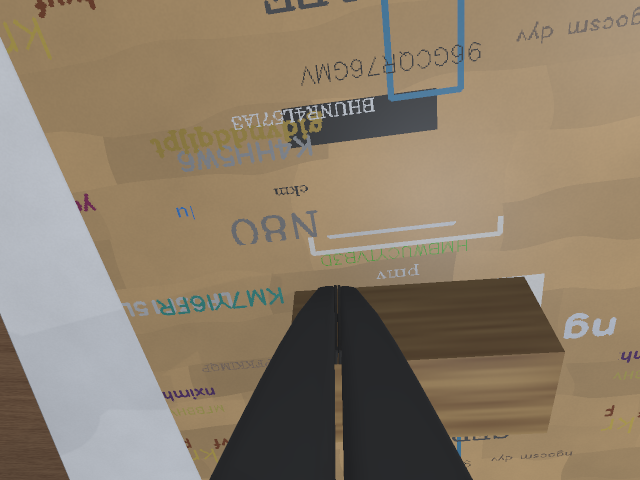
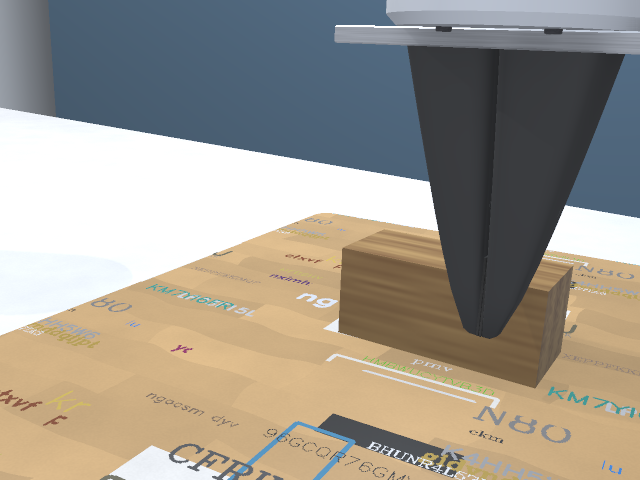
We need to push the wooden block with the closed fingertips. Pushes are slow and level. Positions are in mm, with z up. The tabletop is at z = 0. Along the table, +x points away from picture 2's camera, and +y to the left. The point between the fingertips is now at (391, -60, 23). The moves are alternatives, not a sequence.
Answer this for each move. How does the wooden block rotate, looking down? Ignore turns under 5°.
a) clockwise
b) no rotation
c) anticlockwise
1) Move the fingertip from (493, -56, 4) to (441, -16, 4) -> c
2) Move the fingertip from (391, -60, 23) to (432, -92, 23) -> c
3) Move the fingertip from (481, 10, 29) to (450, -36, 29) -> b
